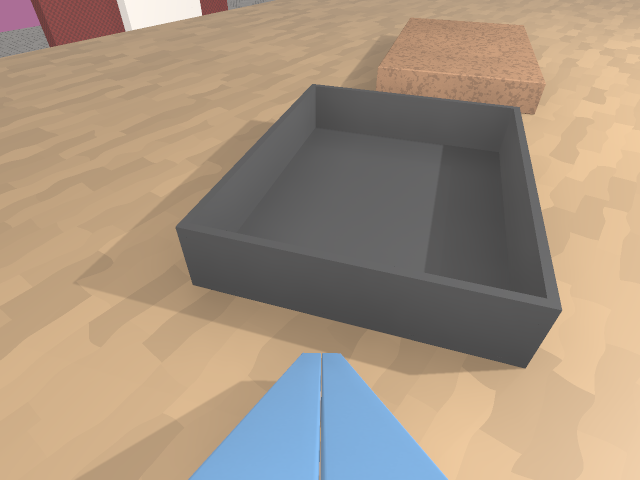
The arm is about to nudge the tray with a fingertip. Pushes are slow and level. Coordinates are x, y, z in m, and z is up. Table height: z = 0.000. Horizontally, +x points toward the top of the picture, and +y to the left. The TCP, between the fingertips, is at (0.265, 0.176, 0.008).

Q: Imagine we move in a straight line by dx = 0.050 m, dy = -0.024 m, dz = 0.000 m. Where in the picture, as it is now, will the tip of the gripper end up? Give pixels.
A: (374, 274)

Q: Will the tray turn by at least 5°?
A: No

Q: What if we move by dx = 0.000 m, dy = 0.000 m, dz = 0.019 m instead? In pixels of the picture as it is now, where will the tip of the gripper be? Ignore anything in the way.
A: (321, 345)

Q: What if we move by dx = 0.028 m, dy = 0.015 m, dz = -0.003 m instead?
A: (284, 317)

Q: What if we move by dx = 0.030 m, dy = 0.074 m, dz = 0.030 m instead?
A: (114, 254)

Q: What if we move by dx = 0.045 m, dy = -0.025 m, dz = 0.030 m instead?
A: (386, 230)
